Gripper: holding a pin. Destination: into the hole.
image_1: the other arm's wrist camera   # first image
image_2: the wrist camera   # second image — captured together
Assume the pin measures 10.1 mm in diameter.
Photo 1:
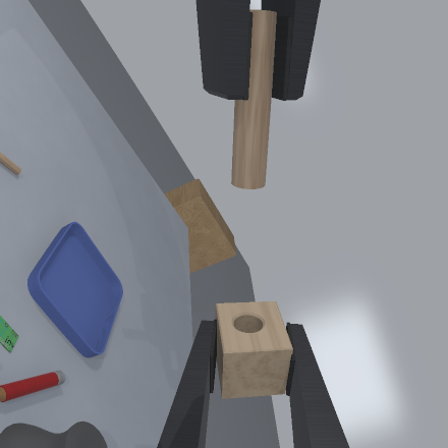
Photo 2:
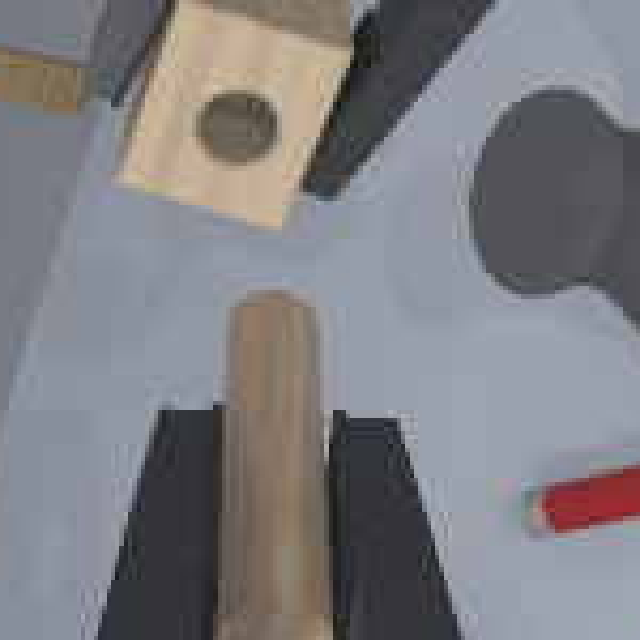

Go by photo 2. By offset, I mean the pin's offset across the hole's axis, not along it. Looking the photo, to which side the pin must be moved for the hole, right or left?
Left

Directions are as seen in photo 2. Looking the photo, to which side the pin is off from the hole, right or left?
Right
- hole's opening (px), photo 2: [238, 130]
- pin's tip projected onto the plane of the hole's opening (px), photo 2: [270, 120]

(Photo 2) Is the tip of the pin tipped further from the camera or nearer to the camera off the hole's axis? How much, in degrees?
0.0 degrees
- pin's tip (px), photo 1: [248, 183]
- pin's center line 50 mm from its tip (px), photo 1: [257, 13]
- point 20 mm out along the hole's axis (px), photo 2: [236, 197]
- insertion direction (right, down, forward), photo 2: [0.02, -0.53, 0.85]
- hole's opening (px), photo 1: [248, 322]
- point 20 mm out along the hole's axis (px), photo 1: [251, 276]

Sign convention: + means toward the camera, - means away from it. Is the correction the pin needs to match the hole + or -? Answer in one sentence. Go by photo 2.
The correction is -.
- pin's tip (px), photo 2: [272, 330]
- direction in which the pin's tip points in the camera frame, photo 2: [0.02, -0.53, 0.85]
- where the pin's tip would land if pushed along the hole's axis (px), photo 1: [239, 327]
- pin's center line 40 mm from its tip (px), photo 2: [273, 566]
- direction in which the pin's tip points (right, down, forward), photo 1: [-0.04, 0.83, 0.56]
